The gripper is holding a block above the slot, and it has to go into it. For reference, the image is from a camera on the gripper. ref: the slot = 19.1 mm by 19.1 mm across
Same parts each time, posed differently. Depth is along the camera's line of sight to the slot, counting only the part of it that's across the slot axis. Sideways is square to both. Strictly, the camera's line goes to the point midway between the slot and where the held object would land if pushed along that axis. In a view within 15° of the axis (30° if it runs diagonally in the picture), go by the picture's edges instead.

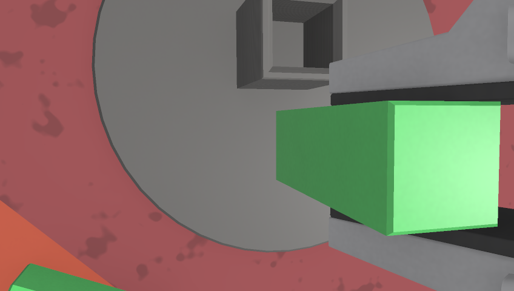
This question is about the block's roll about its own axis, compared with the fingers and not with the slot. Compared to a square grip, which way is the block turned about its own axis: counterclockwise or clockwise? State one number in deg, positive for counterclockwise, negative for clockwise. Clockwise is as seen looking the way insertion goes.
0
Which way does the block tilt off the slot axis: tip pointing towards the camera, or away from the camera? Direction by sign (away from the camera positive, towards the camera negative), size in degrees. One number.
3
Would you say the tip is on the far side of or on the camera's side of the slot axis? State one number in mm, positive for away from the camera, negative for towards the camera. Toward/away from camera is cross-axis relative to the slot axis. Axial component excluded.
-11
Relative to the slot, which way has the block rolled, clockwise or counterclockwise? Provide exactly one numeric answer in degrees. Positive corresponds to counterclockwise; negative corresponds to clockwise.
0
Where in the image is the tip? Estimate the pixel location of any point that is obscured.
[307, 144]

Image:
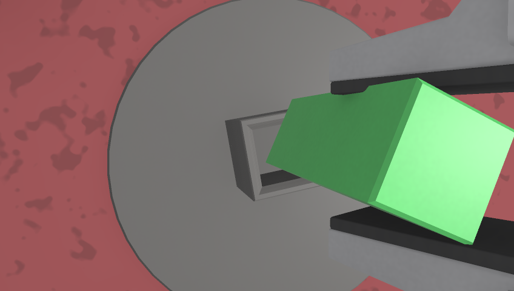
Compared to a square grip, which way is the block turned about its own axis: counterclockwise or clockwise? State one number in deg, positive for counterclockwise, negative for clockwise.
-24
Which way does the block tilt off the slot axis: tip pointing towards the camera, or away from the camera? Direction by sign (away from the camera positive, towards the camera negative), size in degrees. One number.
0
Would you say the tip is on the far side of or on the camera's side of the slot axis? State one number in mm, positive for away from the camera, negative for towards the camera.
-4
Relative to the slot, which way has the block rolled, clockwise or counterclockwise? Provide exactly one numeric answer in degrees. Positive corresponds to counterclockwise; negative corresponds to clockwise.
-34
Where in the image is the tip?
[307, 143]

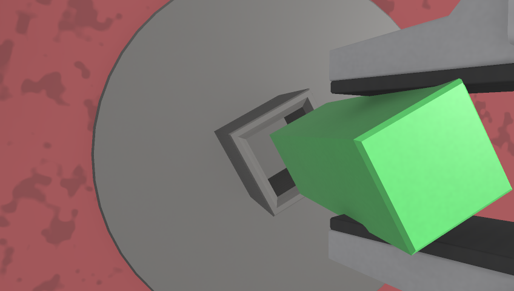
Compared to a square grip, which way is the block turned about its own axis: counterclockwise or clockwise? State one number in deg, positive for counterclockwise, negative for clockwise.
28
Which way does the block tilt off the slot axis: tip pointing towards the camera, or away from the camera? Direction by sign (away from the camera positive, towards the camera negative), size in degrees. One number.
3
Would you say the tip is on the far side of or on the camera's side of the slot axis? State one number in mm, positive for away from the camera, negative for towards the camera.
2
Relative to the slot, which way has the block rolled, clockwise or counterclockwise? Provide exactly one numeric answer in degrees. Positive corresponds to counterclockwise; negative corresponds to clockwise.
-1
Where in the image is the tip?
[312, 148]

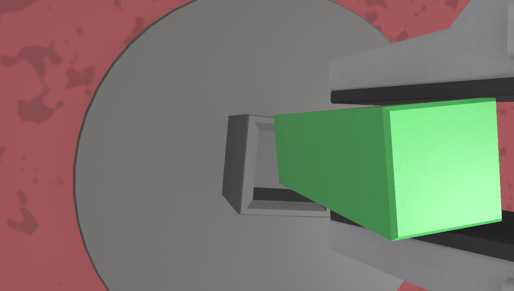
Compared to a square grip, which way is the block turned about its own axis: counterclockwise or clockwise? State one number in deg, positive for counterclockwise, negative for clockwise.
5
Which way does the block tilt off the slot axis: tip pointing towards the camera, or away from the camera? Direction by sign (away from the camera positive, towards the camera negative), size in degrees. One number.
0
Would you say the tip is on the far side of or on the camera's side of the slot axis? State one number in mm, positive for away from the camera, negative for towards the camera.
1
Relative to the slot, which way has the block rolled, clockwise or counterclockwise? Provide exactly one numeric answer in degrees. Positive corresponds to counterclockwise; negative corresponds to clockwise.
10
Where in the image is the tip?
[307, 145]

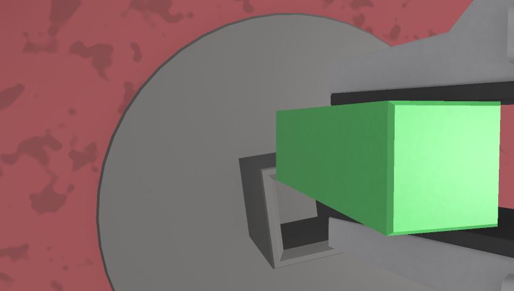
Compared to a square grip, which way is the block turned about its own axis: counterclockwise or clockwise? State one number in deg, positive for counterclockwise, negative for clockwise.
0
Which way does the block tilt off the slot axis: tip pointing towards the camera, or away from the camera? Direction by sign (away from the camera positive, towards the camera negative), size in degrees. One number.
0
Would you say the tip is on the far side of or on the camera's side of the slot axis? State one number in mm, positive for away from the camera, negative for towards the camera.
-9
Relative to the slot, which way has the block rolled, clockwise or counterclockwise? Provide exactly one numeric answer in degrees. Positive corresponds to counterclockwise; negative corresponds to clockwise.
-8
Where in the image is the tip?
[307, 144]

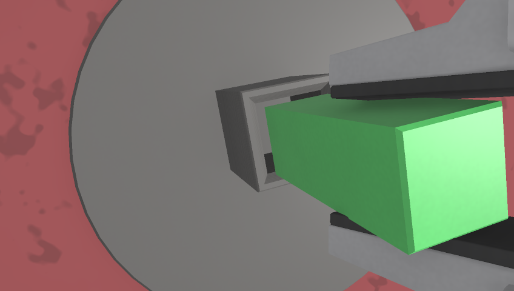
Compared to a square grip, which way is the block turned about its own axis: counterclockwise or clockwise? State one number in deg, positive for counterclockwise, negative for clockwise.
12
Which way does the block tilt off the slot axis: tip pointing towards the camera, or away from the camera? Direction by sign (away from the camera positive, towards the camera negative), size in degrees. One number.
0
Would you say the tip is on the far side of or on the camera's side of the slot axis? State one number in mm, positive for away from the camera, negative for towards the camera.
0
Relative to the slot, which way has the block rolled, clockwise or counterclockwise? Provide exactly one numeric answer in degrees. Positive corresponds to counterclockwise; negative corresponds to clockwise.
0
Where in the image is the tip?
[300, 133]

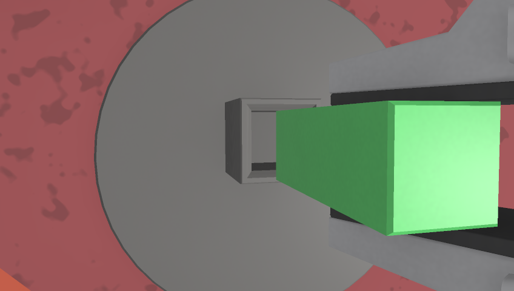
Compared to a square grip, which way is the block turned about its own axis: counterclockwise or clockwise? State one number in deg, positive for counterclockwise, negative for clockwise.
0
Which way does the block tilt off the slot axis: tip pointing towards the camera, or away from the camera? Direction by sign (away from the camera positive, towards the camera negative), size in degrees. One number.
0
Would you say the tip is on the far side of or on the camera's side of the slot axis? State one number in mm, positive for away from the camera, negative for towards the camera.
0
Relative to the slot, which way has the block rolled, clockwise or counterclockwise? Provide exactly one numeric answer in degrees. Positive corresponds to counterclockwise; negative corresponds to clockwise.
0
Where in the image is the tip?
[307, 144]
